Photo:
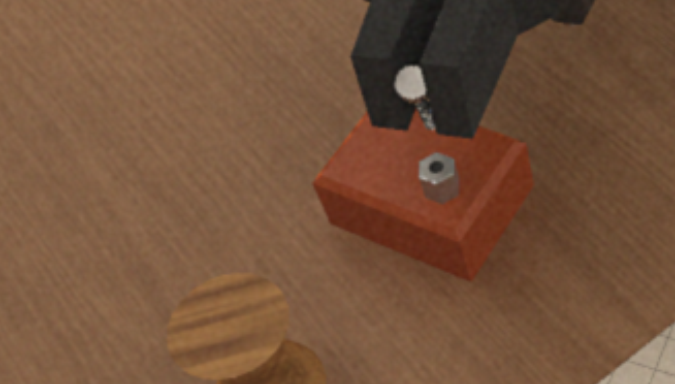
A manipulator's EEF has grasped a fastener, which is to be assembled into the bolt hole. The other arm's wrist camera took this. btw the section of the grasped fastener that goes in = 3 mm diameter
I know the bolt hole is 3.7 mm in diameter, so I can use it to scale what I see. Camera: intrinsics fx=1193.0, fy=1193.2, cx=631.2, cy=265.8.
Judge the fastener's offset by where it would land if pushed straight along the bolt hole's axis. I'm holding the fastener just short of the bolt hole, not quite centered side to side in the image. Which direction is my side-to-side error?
Rightward.

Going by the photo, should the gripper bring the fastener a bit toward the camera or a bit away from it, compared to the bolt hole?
A bit toward the camera, 2.7 mm.

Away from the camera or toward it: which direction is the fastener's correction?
Toward the camera.

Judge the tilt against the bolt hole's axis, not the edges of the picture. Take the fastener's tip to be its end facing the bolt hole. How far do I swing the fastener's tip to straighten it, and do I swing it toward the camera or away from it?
21.3°, toward the camera

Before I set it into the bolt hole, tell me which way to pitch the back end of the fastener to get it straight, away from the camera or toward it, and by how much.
Away from the camera by 21.3°

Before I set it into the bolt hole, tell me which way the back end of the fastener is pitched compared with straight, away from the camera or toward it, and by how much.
Toward the camera by 21.3°
